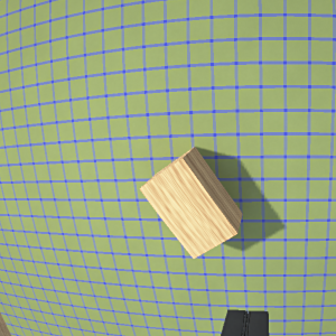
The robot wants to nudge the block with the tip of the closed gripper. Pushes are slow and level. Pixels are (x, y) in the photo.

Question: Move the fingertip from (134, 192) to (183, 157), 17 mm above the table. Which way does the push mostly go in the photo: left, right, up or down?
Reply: right

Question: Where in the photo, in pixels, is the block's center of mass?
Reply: (193, 202)

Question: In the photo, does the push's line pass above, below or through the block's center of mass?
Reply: Above it

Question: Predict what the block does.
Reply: It slides, and turns clockwise by about 45° (seen from above).
